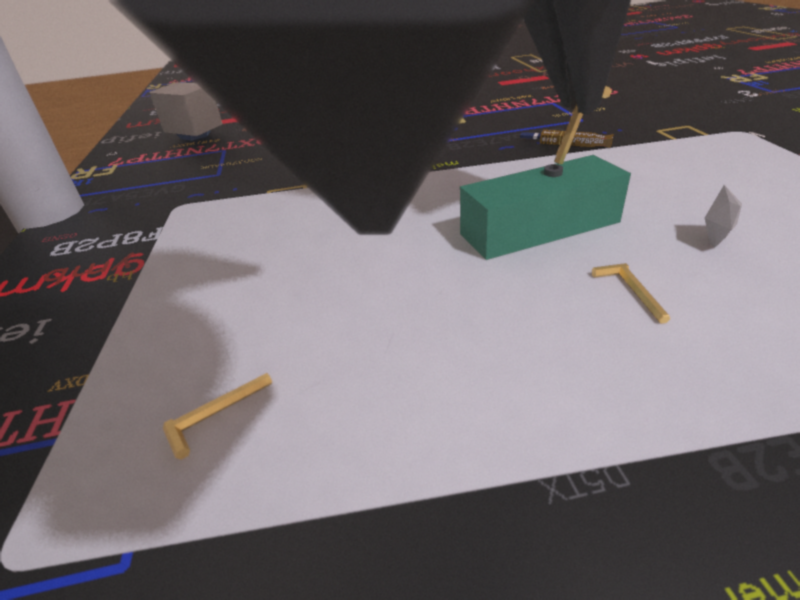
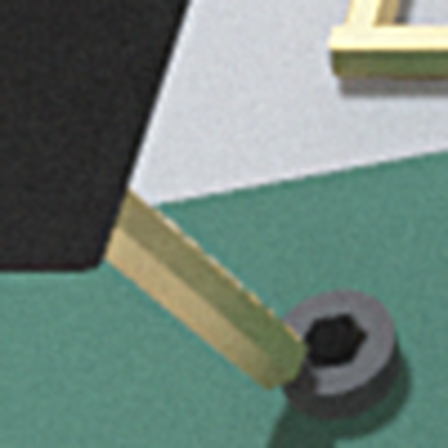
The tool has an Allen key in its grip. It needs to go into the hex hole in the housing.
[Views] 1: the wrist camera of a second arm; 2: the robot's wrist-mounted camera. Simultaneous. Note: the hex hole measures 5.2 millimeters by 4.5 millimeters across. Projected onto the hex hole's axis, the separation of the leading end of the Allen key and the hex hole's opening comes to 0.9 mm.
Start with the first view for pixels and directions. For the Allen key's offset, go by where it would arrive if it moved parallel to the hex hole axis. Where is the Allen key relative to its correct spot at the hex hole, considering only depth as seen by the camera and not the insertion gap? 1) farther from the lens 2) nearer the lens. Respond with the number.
1
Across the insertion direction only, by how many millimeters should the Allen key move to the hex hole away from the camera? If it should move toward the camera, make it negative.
-4 mm
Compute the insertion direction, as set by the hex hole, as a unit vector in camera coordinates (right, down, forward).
[0.08, 0.79, 0.60]
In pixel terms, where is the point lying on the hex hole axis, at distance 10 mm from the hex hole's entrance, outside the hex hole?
(556, 147)
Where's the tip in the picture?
(558, 163)
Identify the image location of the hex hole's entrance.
(553, 167)
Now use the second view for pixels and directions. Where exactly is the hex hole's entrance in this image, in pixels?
(332, 341)
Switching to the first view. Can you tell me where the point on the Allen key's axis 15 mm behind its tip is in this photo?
(570, 132)
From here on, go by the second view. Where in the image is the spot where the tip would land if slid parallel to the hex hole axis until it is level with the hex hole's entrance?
(284, 369)
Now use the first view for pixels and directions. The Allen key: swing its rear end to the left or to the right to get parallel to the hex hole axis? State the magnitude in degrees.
15° left
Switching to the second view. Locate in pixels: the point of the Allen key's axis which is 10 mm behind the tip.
(199, 291)
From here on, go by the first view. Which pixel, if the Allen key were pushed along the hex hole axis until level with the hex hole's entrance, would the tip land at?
(557, 164)
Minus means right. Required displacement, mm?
2 mm
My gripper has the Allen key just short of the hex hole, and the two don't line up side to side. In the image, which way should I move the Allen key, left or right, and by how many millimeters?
Left, 2 mm
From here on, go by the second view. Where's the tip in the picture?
(281, 362)
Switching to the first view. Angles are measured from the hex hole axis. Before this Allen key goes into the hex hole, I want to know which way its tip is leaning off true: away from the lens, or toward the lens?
Toward the lens
